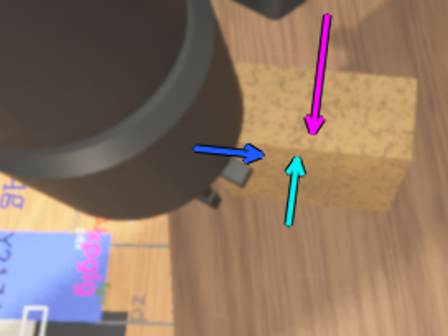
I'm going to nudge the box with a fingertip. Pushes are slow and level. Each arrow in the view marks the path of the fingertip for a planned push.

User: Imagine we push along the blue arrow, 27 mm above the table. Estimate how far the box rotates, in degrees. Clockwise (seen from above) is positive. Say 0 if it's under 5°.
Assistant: 0
